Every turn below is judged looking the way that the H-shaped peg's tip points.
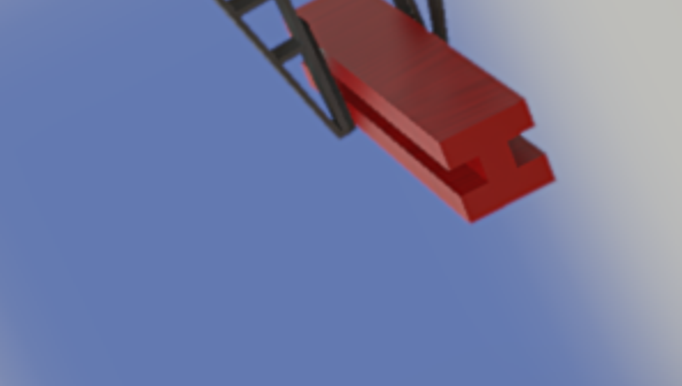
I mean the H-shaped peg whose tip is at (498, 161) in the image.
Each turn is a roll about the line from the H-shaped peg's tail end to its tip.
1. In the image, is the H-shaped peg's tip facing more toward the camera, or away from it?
toward
